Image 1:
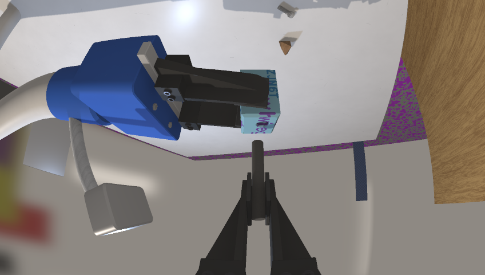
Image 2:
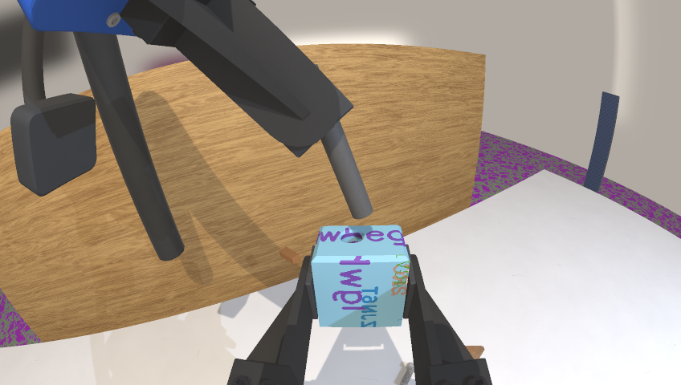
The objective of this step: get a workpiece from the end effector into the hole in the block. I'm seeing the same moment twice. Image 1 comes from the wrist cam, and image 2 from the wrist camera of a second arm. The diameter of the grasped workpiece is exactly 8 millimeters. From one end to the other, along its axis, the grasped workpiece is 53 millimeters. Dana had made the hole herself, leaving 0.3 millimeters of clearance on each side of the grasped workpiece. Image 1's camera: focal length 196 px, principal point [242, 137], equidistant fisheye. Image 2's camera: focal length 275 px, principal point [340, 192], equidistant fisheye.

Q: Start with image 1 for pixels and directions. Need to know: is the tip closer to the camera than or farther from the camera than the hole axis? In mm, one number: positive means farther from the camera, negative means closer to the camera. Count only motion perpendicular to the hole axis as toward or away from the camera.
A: +3.9

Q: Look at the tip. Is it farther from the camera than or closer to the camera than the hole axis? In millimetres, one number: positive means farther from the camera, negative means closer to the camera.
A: +3.9

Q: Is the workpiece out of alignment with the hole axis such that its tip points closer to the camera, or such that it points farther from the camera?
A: Farther

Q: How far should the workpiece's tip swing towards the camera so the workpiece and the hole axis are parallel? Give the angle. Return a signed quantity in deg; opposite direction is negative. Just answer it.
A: +18

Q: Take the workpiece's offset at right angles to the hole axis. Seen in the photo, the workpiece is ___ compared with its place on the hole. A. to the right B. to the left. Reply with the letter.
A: B

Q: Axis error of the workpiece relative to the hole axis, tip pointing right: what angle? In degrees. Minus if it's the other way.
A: +1

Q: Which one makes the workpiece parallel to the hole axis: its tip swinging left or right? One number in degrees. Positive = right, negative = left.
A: -1
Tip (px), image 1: [257, 143]
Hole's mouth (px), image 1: [262, 124]
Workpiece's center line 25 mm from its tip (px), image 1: [258, 175]
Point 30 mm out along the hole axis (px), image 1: [265, 166]
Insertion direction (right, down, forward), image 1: [-0.03, -0.95, 0.31]
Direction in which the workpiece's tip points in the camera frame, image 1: [0.03, -0.80, 0.59]
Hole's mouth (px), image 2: [351, 236]
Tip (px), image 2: [362, 212]
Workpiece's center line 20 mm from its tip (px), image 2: [343, 163]
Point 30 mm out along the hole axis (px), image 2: [349, 162]
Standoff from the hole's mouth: 12.2 mm
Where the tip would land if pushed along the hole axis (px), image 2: [362, 241]
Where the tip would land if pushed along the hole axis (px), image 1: [256, 126]

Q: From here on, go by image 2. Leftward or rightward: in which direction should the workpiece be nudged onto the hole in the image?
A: Leftward
